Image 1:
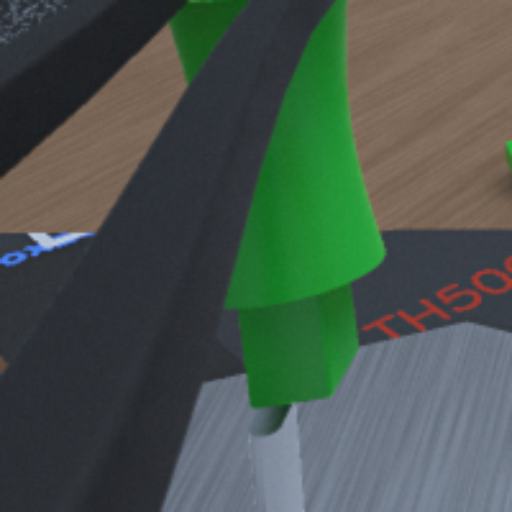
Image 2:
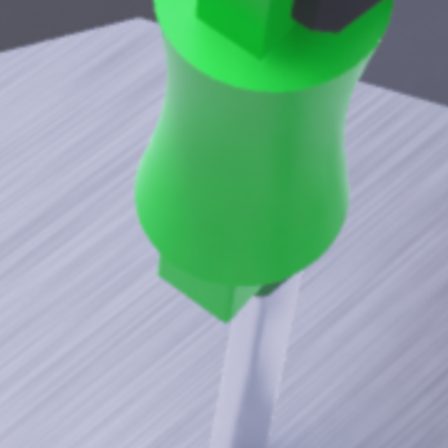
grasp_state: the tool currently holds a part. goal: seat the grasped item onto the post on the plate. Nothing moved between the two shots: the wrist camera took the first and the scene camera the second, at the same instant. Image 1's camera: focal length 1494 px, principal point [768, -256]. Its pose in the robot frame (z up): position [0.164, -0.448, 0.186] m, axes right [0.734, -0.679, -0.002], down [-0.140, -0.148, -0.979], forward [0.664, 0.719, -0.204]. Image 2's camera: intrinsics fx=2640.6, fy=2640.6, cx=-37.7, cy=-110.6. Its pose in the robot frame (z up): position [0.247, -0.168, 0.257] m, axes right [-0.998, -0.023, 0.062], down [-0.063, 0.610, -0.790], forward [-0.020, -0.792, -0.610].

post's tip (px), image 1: [272, 412]
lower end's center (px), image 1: [307, 379]
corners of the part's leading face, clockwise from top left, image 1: [283, 361], [360, 350], [332, 398], [248, 411]
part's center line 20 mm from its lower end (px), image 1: [280, 169]
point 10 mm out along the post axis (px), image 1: [264, 316]
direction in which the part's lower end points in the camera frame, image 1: [0.13, 0.99, -0.01]
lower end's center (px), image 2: [231, 255]
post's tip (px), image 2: [271, 272]
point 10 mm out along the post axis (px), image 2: [287, 187]
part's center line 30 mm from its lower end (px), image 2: [264, 51]
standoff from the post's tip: 1.7 mm
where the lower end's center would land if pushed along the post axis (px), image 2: [229, 270]
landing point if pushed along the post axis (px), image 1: [308, 395]
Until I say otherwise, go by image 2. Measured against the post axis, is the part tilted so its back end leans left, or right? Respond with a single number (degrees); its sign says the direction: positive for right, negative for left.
-0.3
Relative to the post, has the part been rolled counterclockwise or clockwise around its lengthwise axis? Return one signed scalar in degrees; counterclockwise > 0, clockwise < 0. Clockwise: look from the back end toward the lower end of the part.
3.1
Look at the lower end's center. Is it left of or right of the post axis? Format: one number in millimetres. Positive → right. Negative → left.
-3.5
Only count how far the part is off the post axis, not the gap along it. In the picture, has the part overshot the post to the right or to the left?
It has overshot to the left.
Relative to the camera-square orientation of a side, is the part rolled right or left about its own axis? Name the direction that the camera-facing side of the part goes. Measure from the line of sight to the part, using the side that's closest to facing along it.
left
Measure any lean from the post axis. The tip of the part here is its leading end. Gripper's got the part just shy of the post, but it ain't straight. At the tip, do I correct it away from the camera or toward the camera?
Toward
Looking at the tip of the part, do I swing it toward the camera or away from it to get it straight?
Toward
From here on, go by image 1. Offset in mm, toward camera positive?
-1.4 mm
